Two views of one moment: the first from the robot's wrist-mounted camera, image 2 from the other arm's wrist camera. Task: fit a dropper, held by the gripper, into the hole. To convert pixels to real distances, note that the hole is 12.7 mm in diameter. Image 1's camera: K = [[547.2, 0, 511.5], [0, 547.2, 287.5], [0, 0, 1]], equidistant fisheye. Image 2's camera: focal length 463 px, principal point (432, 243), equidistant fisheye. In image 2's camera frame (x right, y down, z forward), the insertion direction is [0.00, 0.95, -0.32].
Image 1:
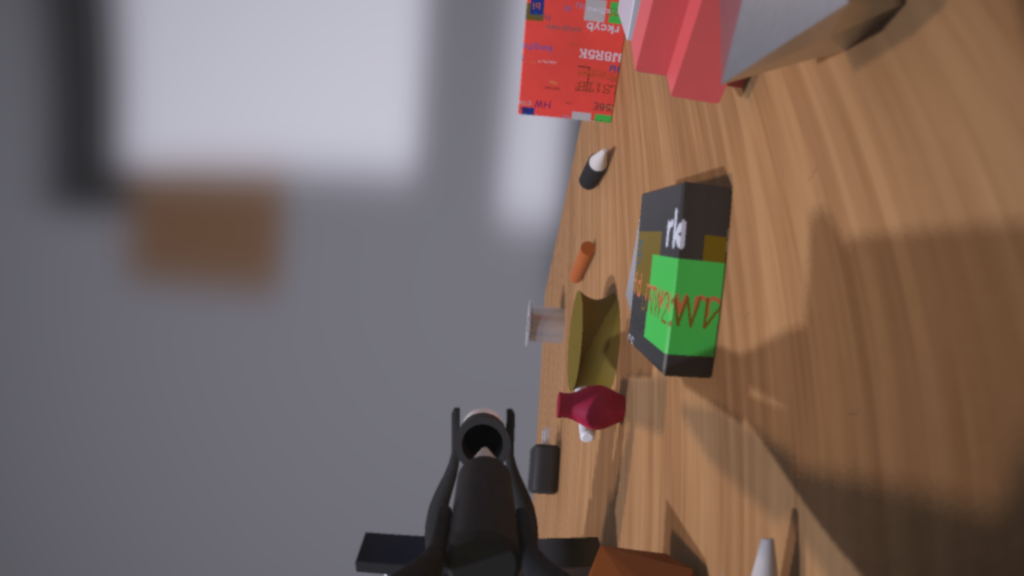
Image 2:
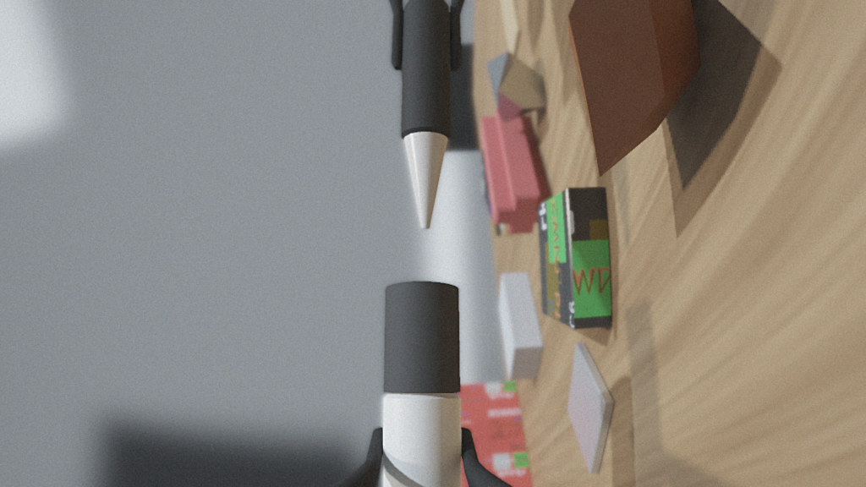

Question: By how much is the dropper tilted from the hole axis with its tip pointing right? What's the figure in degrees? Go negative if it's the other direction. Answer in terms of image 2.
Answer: 0
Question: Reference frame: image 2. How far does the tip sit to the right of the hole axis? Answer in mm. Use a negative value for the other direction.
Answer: 0.7
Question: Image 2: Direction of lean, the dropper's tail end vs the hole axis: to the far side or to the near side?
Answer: Near side
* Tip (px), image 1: (484, 450)
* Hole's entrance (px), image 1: (482, 444)
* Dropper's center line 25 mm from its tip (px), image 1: (484, 483)
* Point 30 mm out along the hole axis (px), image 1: (481, 458)
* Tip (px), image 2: (425, 228)
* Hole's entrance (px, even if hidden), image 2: (422, 289)
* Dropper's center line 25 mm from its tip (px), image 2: (425, 130)
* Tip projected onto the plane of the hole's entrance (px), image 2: (425, 289)
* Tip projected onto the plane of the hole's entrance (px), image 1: (484, 444)
